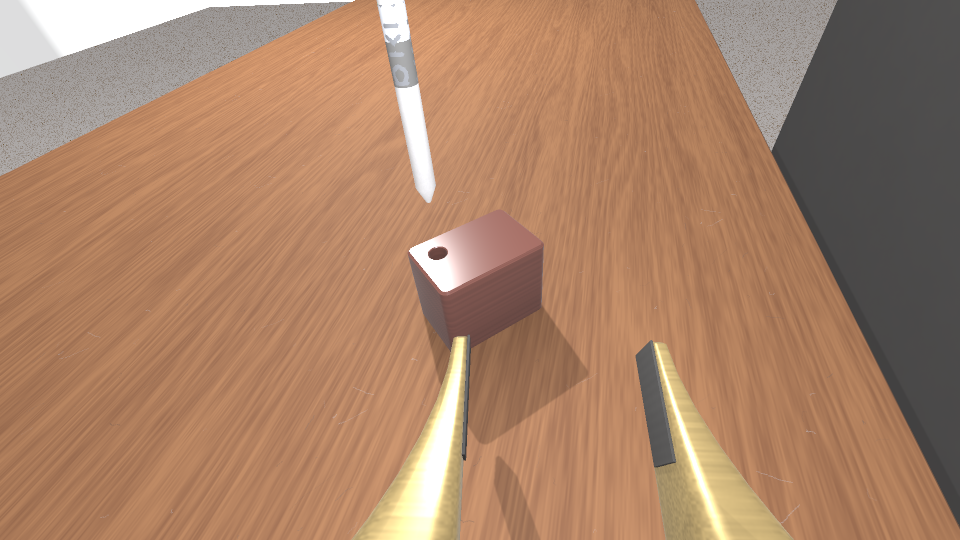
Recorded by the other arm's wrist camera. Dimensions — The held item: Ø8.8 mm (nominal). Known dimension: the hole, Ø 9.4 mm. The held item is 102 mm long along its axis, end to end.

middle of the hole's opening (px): (437, 253)
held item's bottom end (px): (428, 201)
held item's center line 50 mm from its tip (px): (406, 86)
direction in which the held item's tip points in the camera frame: [0.08, 0.73, 0.67]
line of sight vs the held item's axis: 57°
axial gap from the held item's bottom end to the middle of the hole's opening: 31.1 mm
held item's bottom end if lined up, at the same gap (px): (427, 200)
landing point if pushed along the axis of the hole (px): (438, 253)
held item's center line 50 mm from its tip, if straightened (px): (406, 86)
